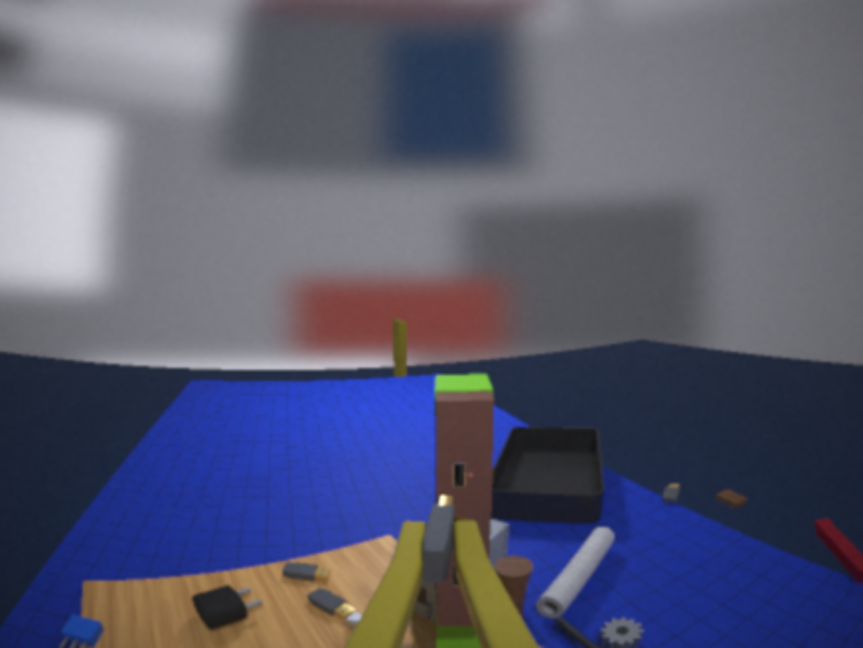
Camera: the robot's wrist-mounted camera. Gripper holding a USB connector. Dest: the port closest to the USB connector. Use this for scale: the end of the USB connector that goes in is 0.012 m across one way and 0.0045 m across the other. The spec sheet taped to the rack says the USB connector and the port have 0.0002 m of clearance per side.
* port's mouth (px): [459, 475]
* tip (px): [447, 508]
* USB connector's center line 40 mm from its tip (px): [433, 566]
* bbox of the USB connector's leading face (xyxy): [441, 495, 452, 520]
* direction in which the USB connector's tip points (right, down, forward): [0.13, 0.09, 0.99]
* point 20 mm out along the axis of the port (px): [460, 494]
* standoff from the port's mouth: 0.037 m
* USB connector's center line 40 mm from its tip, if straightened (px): [447, 565]
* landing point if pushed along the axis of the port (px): [446, 470]
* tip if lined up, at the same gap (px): [461, 513]
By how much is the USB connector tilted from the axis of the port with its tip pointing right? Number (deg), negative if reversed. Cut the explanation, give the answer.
+6
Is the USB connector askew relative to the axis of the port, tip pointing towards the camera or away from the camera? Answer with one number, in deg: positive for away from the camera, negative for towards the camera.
0
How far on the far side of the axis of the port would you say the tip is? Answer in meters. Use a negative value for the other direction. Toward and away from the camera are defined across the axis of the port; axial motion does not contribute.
-0.003
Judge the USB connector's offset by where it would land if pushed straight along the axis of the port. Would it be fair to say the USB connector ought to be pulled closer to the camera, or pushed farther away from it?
pushed
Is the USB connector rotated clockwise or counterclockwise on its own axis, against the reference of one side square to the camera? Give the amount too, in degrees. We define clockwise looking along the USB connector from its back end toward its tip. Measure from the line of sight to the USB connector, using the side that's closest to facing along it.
counterclockwise, 10°
